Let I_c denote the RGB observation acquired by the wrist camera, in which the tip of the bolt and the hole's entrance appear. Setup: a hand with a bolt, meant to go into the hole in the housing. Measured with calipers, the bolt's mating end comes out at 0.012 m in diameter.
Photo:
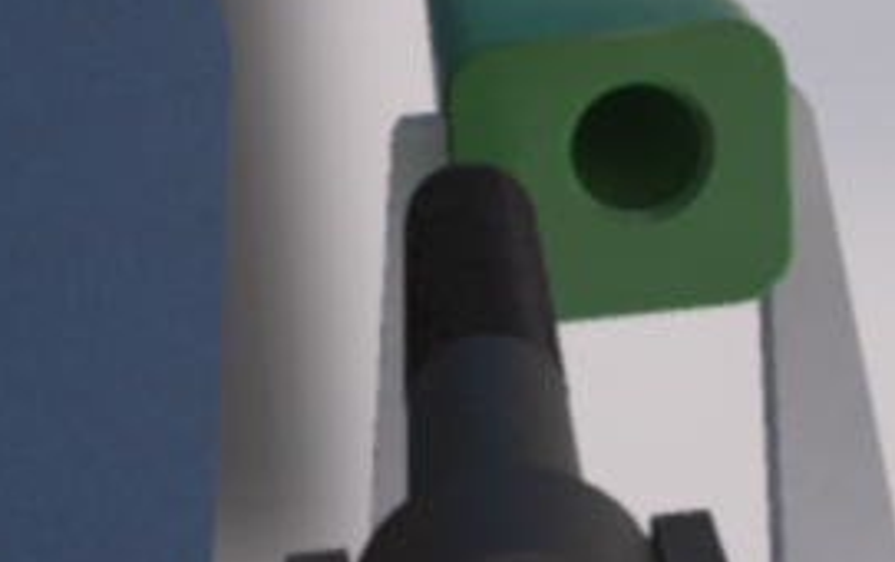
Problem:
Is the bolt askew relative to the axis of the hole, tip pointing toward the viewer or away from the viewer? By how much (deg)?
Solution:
toward, 3°
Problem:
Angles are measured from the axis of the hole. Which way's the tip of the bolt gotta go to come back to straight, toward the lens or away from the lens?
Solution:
Away
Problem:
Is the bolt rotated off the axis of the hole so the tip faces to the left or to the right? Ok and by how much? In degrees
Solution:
right, 2°
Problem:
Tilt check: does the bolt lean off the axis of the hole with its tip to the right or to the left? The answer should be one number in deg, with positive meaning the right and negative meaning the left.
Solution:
2
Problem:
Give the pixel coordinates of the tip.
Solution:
[469, 220]
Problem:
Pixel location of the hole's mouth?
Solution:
[637, 151]
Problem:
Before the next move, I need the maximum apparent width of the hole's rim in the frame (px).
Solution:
135 px
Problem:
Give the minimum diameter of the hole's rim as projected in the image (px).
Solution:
128 px
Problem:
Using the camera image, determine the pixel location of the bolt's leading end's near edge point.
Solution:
[449, 162]
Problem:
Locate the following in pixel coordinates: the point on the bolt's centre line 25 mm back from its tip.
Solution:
[481, 343]
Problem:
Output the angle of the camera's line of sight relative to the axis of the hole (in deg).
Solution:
18°
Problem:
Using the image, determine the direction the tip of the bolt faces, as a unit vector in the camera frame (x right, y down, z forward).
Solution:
[-0.12, -0.40, 0.91]
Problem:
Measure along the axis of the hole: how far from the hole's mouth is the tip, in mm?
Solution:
10 mm
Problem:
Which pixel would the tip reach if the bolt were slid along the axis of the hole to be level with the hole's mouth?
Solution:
[463, 186]
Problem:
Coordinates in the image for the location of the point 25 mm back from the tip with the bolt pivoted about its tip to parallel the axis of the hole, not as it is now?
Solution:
[487, 323]
